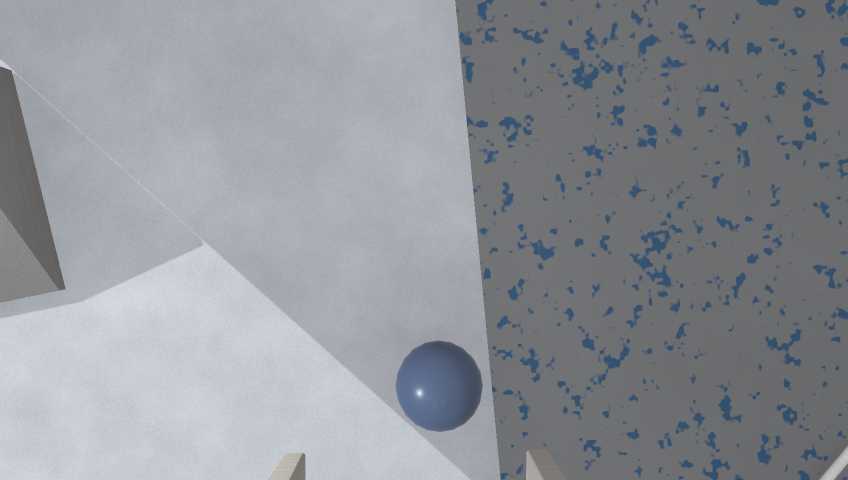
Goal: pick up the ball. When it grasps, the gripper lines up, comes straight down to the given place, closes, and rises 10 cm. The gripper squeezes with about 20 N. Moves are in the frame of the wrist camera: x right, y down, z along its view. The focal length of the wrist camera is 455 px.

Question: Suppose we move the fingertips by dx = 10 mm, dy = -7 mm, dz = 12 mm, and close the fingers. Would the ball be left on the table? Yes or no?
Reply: Yes
